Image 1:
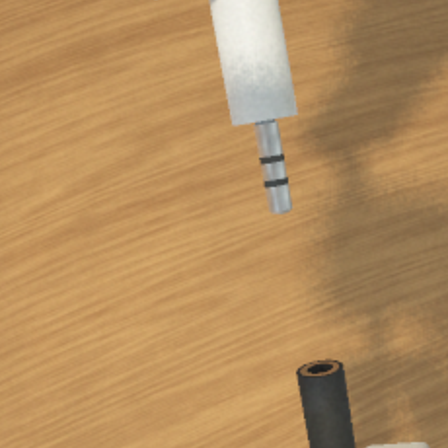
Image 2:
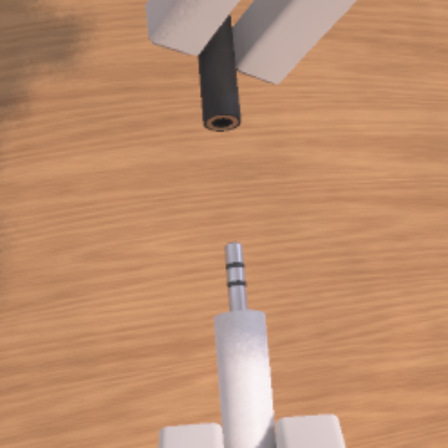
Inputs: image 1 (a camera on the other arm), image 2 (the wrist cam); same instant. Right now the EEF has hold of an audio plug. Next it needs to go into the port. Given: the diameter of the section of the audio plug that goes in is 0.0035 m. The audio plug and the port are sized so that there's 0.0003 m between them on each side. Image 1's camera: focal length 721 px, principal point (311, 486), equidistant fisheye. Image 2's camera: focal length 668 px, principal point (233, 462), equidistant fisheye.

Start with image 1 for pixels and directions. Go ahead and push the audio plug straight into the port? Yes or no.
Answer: No. Shift the audio plug 1.7 mm right and 2.5 mm toward the camera. Then slide it straight in.
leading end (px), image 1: (281, 212)
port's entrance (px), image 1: (319, 368)
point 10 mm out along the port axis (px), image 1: (309, 307)
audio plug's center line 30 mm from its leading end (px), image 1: (246, 14)
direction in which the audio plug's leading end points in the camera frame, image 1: [0.16, 0.85, 0.50]
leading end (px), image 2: (233, 243)
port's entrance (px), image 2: (222, 122)
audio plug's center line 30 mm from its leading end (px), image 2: (246, 403)
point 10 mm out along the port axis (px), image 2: (226, 168)
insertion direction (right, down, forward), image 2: [-0.08, -1.00, 0.00]
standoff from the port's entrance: 24.4 mm
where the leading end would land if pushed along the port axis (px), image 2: (223, 129)
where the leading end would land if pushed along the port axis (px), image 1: (308, 365)
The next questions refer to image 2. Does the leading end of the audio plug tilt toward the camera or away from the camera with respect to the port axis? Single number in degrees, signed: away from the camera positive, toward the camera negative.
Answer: 0
